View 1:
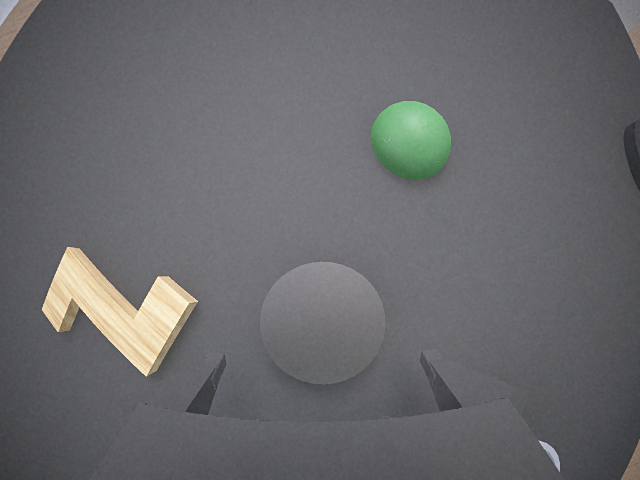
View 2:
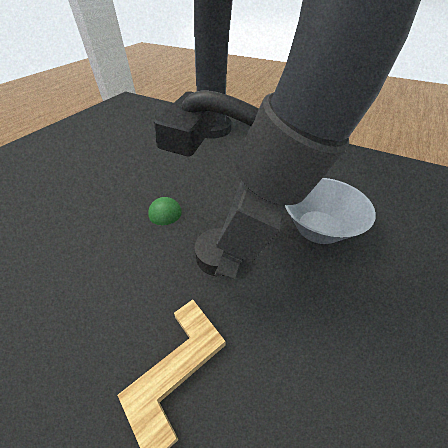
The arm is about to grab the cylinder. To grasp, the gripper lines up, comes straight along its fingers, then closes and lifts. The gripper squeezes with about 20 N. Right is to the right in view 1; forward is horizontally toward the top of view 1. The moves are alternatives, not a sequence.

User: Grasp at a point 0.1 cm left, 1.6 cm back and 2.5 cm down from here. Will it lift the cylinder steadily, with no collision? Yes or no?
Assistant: No

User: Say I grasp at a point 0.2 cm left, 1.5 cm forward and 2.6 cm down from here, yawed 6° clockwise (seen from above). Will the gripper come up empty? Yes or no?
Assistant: No

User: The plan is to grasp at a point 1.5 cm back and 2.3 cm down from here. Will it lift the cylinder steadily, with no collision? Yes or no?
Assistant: No
